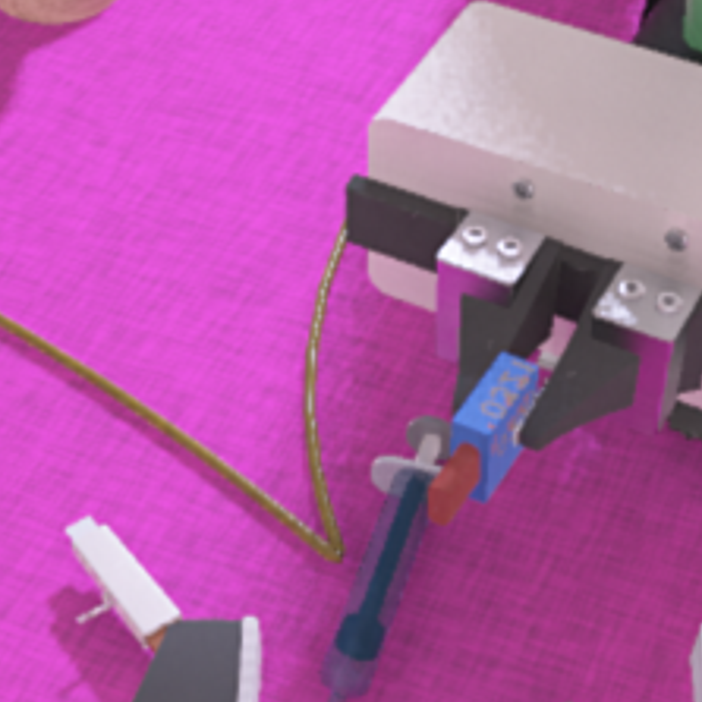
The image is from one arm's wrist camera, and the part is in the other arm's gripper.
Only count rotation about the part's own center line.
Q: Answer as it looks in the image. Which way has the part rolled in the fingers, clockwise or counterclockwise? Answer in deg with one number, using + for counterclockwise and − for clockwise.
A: 0
